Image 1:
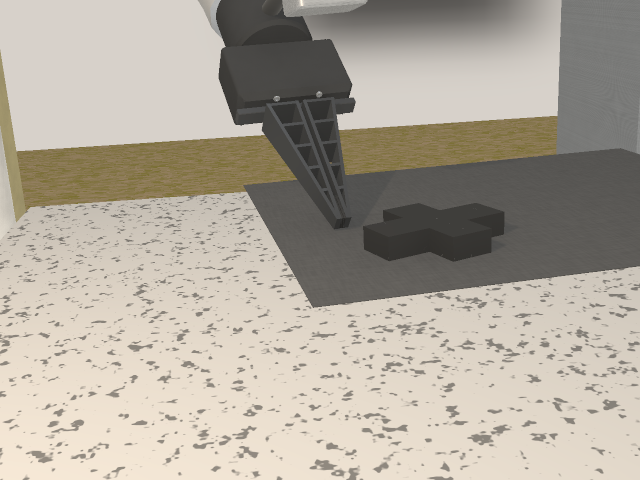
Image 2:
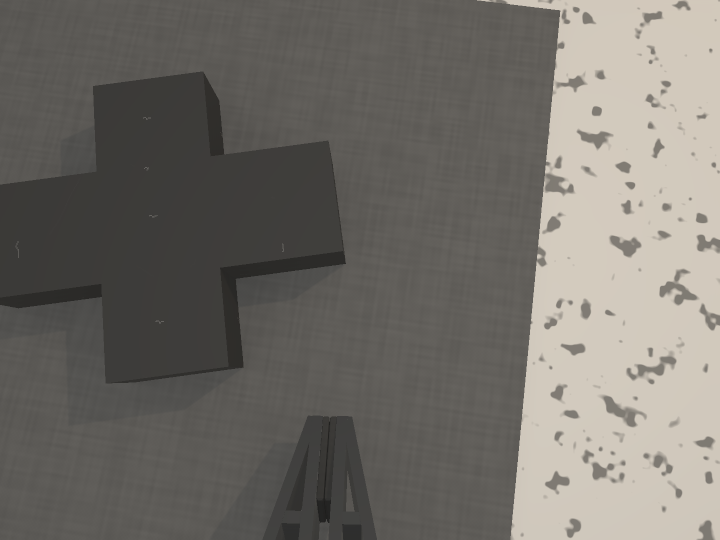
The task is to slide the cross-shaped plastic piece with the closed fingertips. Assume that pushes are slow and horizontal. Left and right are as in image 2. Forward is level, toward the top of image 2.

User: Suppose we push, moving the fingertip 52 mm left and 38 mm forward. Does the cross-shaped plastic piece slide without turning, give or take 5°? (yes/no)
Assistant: no
